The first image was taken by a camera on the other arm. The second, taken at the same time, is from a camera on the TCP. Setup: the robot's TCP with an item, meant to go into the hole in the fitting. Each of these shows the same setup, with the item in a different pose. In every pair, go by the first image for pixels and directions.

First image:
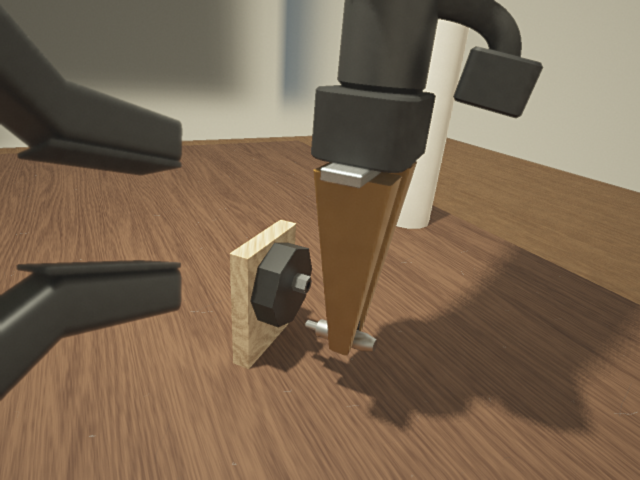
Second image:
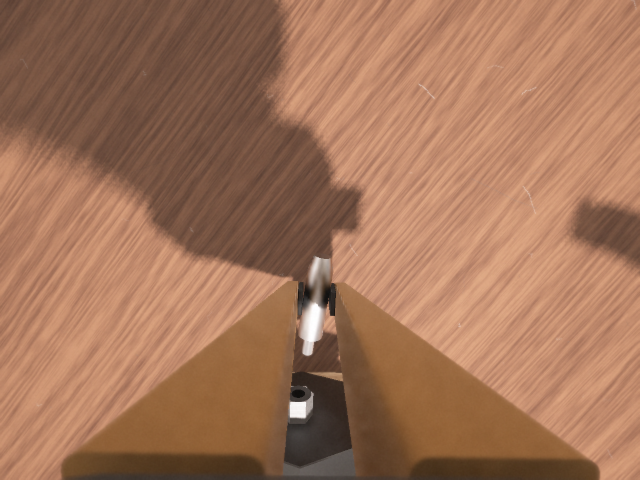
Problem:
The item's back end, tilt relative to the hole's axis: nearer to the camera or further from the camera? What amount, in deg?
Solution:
nearer, 9°
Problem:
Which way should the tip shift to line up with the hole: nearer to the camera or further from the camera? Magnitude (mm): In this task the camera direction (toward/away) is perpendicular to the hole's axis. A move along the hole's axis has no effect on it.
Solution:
nearer, 14.8 mm
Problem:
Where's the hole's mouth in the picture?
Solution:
[308, 285]
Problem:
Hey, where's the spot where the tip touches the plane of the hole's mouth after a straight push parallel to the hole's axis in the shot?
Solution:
[303, 322]

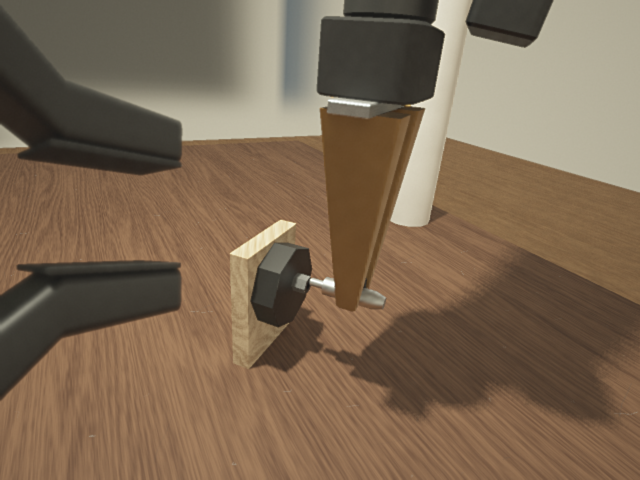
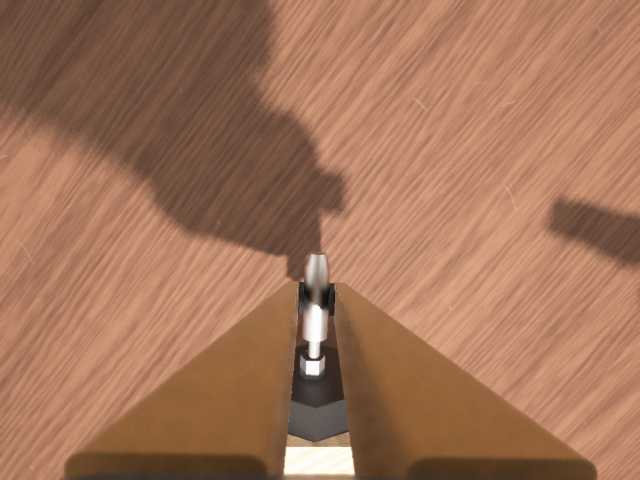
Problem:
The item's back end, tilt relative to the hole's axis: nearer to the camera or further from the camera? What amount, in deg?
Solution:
0°
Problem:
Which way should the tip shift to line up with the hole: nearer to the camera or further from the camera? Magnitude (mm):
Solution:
further, 2.6 mm
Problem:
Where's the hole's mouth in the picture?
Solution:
[308, 285]
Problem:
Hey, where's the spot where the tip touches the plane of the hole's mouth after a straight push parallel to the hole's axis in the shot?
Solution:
[308, 280]

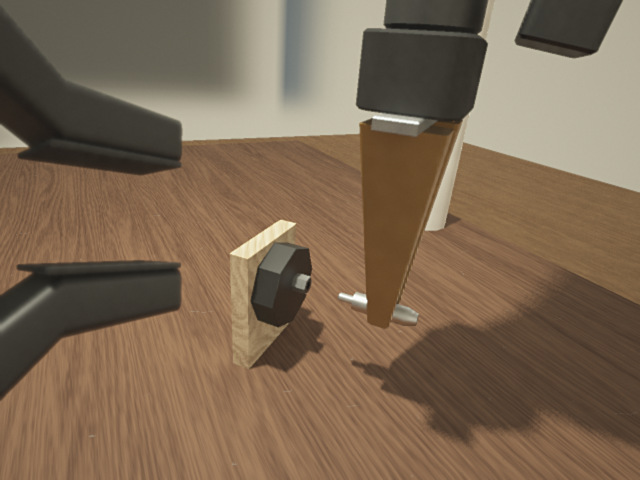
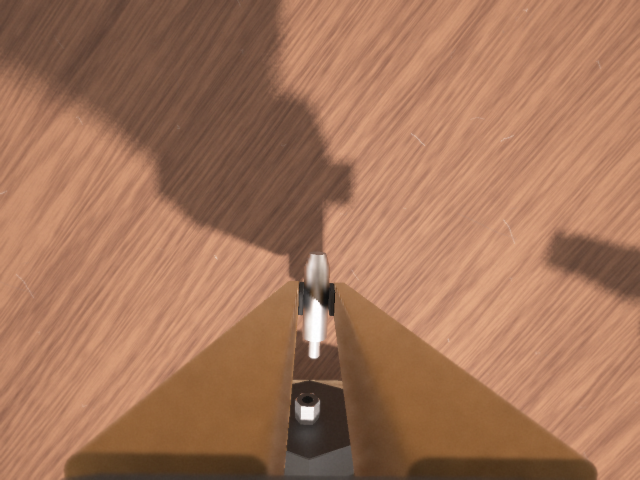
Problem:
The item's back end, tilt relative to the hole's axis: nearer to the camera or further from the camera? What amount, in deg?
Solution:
0°
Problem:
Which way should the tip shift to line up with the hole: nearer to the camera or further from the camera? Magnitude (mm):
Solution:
further, 2.2 mm
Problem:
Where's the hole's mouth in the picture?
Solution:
[308, 285]
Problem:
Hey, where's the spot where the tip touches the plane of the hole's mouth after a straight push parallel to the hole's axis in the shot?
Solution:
[306, 286]

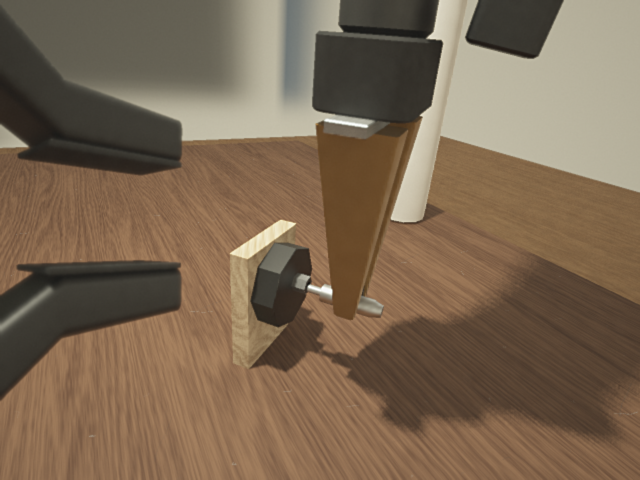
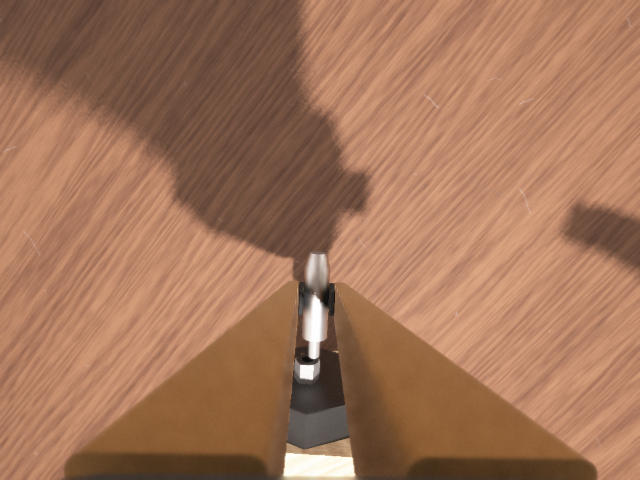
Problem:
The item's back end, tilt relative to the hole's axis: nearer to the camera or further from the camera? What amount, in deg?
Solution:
further, 2°
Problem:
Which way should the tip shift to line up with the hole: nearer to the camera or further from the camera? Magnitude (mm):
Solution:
further, 2.5 mm
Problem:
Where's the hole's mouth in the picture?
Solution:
[308, 285]
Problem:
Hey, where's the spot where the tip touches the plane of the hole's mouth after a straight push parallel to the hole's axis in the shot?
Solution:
[306, 287]

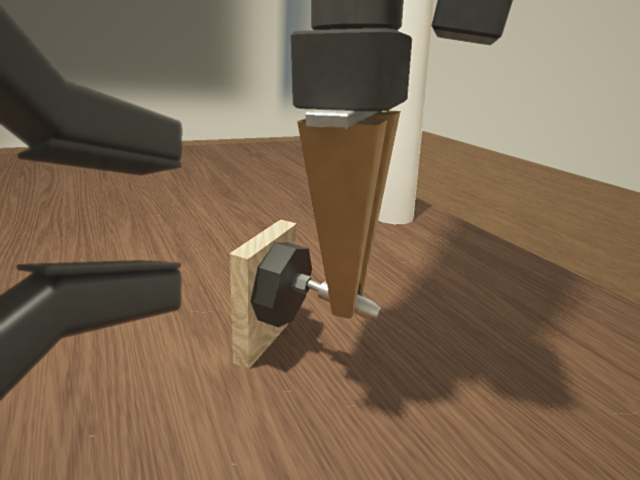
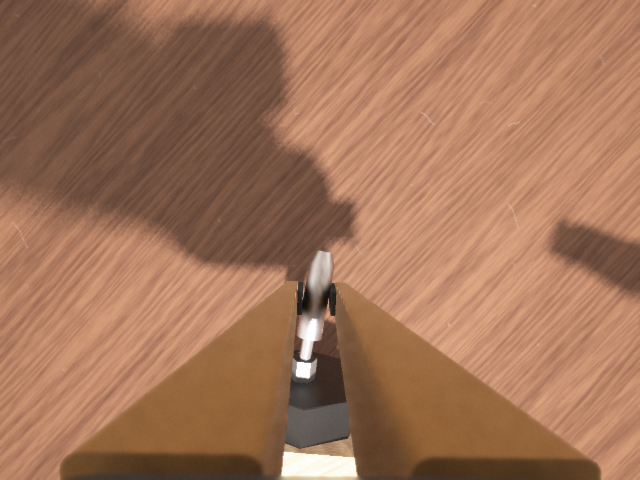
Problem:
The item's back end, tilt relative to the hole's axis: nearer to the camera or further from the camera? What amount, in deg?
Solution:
nearer, 1°
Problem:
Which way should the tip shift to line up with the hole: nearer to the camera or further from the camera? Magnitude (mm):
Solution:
further, 1.2 mm
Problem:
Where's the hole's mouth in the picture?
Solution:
[308, 285]
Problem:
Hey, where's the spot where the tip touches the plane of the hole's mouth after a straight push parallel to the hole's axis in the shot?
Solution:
[308, 283]
